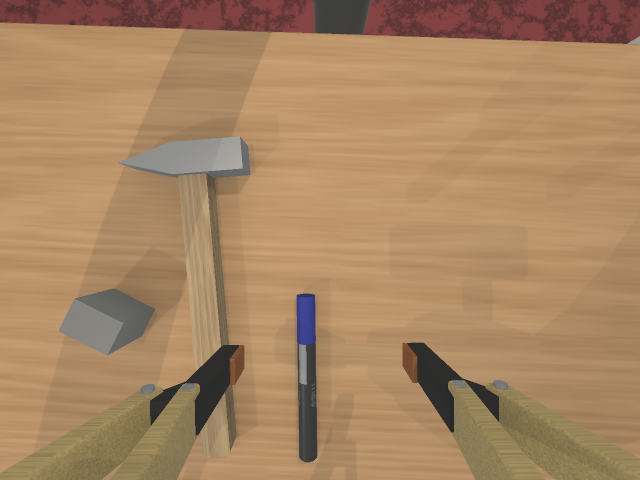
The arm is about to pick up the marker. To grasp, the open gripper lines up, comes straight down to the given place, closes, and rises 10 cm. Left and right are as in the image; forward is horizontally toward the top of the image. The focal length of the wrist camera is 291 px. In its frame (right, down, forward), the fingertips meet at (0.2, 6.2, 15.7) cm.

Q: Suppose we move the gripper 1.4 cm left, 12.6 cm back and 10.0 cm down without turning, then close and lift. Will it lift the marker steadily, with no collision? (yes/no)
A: yes

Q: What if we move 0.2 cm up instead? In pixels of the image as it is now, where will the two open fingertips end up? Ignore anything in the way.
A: (243, 357) and (403, 355)
